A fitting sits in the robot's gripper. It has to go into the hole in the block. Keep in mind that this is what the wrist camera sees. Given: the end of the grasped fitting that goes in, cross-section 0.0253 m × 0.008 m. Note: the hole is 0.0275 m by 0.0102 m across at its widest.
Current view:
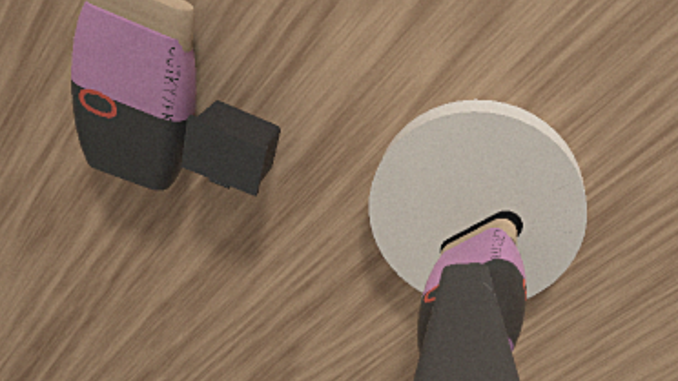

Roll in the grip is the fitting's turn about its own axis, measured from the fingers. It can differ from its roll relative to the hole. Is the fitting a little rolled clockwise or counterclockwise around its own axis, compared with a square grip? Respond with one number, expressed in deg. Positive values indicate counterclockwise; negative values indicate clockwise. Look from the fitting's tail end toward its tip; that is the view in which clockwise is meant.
29

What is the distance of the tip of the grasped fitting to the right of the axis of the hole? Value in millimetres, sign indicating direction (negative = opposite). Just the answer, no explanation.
-0.8

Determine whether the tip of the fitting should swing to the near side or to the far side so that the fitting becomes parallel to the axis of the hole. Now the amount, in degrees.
0 deg

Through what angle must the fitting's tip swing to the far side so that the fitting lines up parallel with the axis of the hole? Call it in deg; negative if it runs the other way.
0

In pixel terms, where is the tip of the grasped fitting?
[477, 241]

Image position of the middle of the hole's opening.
[480, 238]

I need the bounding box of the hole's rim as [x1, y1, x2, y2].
[440, 210, 522, 265]

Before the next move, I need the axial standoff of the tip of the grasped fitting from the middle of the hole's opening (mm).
1.0 mm

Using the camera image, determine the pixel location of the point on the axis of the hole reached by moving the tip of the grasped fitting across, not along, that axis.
[480, 240]

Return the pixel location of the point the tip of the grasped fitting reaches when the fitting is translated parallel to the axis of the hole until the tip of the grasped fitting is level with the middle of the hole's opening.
[478, 240]
